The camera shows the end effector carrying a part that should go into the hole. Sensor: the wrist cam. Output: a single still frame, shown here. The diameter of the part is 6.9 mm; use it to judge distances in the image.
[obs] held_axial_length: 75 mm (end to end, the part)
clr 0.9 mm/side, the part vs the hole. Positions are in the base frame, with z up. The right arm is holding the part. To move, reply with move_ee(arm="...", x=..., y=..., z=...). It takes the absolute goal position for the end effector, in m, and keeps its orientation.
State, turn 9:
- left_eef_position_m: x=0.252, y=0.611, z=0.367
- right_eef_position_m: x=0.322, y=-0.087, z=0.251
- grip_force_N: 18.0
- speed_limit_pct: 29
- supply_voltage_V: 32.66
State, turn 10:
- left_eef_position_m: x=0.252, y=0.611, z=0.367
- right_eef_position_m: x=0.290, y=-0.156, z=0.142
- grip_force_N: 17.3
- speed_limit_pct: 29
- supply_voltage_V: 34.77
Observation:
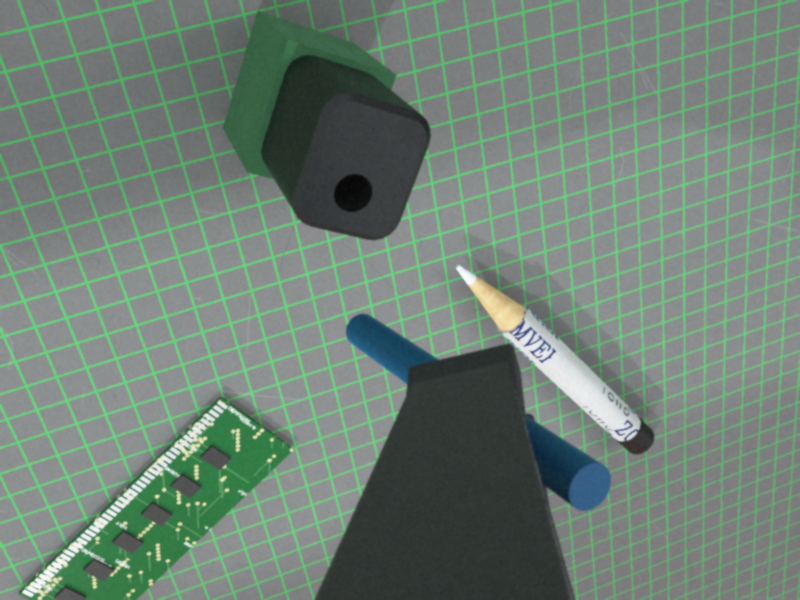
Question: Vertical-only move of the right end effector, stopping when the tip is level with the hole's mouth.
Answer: move_ee(arm="right", x=0.290, y=-0.156, z=0.119)

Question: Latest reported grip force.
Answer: 17.3 N

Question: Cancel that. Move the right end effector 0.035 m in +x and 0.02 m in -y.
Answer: move_ee(arm="right", x=0.325, y=-0.176, z=0.142)

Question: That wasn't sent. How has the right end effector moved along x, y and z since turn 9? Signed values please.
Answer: x=-0.032, y=-0.069, z=-0.109
